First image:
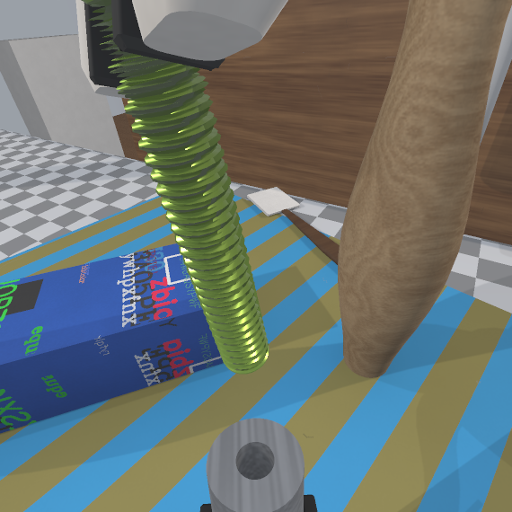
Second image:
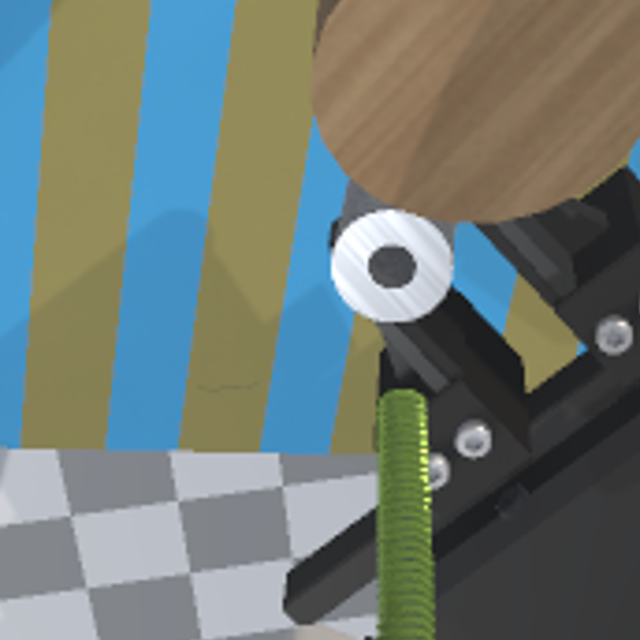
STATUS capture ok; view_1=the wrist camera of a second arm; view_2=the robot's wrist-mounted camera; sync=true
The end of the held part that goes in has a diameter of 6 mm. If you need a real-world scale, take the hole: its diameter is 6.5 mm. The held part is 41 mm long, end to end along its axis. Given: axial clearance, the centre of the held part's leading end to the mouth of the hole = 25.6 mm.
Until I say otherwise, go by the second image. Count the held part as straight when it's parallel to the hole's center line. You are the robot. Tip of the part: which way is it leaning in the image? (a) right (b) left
b

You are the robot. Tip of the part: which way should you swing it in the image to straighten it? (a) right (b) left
a

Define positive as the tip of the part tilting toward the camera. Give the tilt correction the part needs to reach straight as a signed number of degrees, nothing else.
-17

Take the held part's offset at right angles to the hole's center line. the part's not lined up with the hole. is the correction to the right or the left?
to the left

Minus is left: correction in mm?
-3.1 mm

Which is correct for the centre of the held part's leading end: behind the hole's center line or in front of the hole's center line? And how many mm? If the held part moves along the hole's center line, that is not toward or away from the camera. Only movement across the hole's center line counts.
Behind, 3.4 mm

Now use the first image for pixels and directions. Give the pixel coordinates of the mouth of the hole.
(255, 459)

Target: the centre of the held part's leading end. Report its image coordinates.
(246, 353)

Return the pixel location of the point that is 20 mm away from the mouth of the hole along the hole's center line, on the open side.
(249, 363)

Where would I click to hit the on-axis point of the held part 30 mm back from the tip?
(163, 87)

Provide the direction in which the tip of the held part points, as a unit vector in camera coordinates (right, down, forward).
[0.17, 0.78, 0.61]

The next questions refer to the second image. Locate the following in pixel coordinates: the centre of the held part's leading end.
(402, 404)

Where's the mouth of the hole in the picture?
(392, 266)

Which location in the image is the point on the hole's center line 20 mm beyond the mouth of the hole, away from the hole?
(381, 349)

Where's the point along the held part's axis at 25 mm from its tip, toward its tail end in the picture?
(405, 607)

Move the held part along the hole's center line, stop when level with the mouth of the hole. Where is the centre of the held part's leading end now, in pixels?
(412, 292)

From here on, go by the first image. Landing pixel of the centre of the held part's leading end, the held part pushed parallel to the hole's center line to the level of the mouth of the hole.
(255, 489)

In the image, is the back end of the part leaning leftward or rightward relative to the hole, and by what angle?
Leftward, 8°
